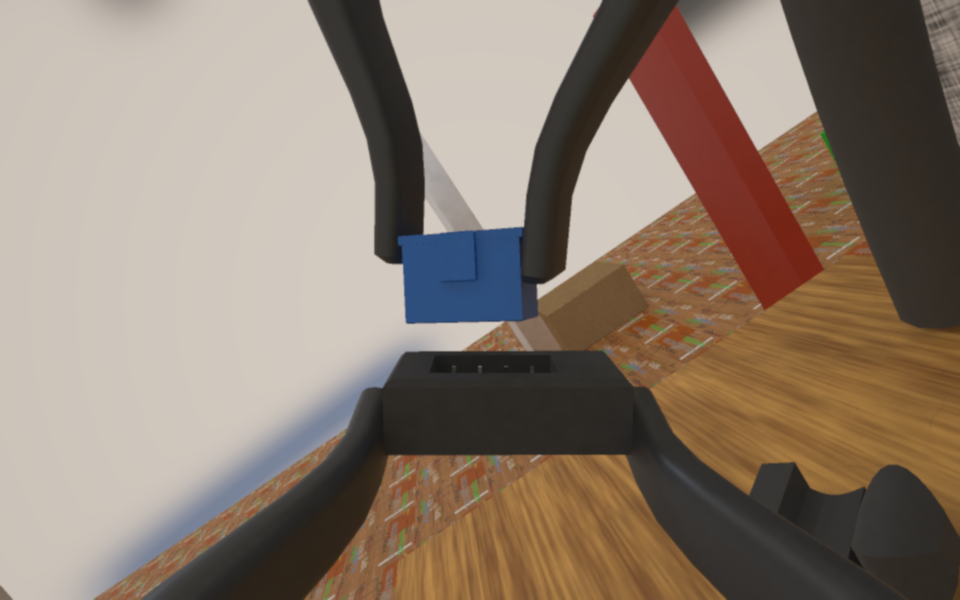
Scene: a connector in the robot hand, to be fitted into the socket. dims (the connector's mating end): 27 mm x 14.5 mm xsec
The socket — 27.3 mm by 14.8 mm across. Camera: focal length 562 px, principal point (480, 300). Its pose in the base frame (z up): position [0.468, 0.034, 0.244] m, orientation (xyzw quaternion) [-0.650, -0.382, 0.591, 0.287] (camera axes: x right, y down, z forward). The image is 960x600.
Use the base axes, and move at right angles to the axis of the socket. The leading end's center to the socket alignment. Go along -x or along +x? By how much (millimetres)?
+x, 3.6 mm
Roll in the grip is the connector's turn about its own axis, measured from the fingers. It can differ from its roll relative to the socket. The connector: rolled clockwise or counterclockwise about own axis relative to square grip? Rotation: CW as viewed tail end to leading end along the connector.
Counterclockwise
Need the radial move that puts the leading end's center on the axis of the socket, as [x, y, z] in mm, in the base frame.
[3.6, 3.7, -2.4]
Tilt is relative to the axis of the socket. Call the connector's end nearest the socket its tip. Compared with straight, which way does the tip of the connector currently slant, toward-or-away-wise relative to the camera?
Toward the camera
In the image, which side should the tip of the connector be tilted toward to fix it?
Left
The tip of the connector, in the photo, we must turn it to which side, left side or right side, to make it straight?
left
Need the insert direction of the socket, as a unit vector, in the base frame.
[0.00, -0.54, -0.84]
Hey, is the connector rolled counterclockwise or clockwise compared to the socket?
Clockwise
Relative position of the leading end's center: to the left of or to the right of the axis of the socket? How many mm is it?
Left, 4.4 mm
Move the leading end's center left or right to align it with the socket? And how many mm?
Right, 4.4 mm
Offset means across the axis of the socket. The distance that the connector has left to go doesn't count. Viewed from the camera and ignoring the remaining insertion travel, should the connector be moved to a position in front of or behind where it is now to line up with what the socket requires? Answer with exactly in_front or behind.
in_front
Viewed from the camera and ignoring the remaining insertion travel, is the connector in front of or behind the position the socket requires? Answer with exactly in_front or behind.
behind
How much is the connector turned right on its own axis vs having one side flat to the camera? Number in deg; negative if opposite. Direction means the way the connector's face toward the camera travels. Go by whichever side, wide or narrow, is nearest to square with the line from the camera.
-20
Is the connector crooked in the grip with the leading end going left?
No
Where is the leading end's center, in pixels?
(473, 320)
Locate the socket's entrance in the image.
(493, 363)
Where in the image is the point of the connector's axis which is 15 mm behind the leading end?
(470, 254)
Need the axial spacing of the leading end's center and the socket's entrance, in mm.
9.2 mm
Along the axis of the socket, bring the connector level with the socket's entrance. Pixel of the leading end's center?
(473, 359)
